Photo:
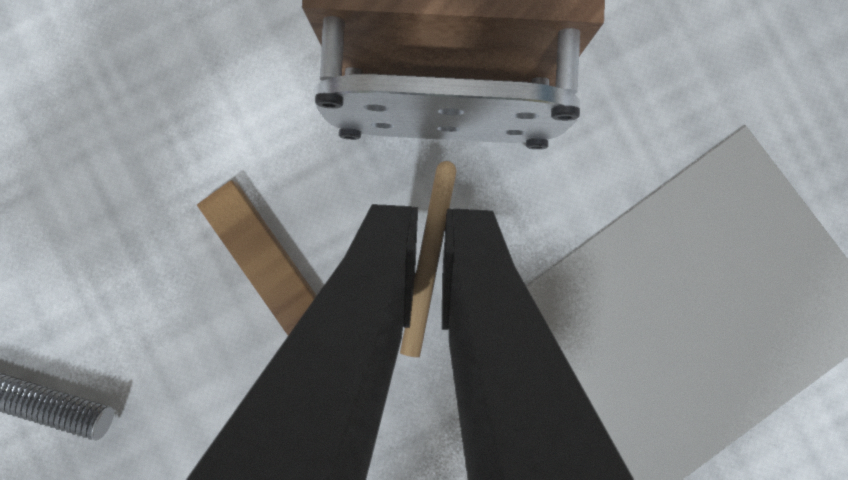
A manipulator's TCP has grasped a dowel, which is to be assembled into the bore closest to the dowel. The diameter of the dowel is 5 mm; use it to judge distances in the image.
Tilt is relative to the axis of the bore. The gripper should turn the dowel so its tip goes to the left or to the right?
So the tip goes to the left.

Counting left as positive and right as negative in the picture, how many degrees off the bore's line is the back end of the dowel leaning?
8°

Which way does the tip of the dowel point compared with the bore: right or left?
Right
